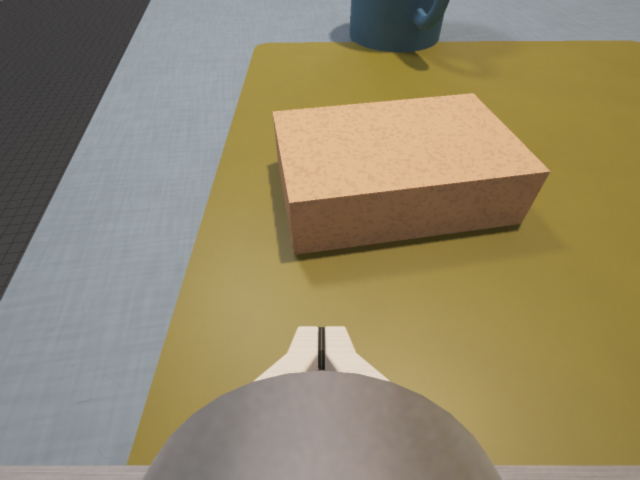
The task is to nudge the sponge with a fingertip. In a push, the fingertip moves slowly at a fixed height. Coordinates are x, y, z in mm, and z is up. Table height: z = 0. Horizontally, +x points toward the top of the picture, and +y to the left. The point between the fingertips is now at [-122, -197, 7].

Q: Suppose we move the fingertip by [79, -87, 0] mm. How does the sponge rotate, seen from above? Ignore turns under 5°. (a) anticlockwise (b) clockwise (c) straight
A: a
